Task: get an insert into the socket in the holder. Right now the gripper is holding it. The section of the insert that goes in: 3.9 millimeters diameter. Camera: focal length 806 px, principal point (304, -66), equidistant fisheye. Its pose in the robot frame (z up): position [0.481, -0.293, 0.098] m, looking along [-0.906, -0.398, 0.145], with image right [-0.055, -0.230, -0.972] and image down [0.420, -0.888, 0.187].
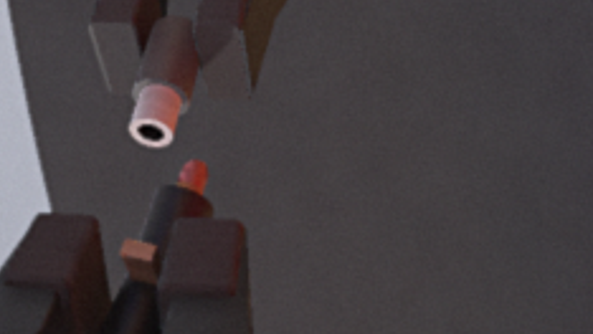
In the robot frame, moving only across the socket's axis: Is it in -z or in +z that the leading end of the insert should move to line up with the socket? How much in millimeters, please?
+z, 14.3 mm
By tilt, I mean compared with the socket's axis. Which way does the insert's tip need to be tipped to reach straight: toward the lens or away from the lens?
Away from the lens, by 4°.
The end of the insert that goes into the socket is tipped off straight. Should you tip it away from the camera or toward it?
away
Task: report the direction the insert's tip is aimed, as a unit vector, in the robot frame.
[-0.96, 0.19, -0.22]
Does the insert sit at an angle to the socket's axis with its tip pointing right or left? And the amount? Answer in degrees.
right, 7 degrees
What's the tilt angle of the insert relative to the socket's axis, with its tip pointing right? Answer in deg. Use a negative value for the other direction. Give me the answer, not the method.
7
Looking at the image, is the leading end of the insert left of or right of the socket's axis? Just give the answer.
right
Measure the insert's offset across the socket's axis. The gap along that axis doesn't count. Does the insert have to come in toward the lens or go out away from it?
out
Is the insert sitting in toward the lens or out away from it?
in
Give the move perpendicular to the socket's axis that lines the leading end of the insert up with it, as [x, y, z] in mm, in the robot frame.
[-2.8, -8.1, 14.3]
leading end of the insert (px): (198, 165)
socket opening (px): (150, 132)
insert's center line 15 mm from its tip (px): (165, 252)
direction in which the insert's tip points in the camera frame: [0.22, -0.61, 0.76]
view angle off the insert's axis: 59 degrees
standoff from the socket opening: 14.2 mm
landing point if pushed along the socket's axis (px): (214, 93)
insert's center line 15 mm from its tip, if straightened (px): (179, 252)
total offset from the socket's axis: 16.7 mm
